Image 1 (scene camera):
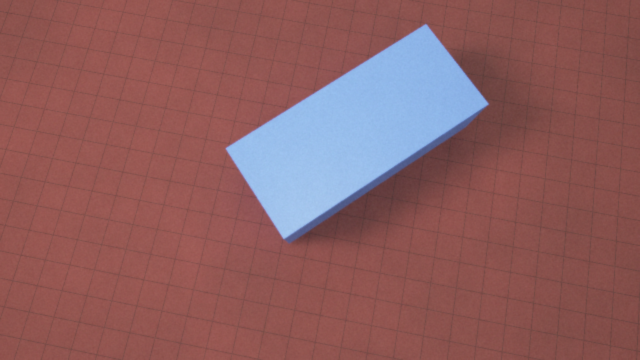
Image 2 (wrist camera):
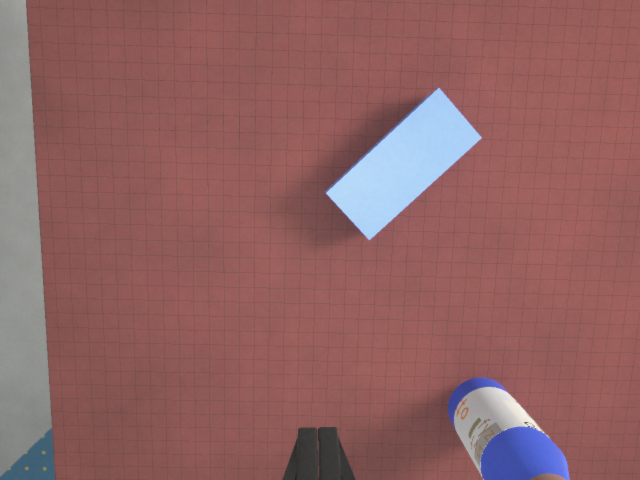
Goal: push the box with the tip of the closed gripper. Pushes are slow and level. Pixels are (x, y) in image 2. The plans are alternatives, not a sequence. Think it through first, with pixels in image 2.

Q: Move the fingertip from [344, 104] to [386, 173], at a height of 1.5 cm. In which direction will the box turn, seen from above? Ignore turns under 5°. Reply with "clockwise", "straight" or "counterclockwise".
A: Center of mass: [399, 166]
Looking along the push, its line passes 1.0 cm right of the center of mass.
Pushing on the right turns it counterclockwise.
Answer: counterclockwise

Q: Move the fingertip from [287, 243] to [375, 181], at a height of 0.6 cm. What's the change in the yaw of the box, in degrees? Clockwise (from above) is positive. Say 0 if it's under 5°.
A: Center of mass: [399, 166]
The line of the push goes through the center of mass.
That leaves almost no lever to turn it.
Answer: 0

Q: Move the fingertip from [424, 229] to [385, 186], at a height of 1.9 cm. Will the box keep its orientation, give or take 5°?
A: Center of mass: [399, 166]
Looking along the push, its line passes 1.6 cm left of the center of mass.
Pushing on the left turns it clockwise.
Answer: No

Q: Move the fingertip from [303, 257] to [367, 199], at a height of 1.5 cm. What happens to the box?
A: Center of mass: [399, 166]
Looking along the push, its line passes 0.2 cm right of the center of mass.
That leaves almost no lever to turn it.
Answer: It slides along with almost no turn.

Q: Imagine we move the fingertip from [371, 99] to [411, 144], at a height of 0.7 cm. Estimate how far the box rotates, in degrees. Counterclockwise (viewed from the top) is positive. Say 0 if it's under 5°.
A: Center of mass: [399, 166]
Looking along the push, its line passes 1.6 cm left of the center of mass.
Pushing on the left turns it clockwise.
Answer: -26
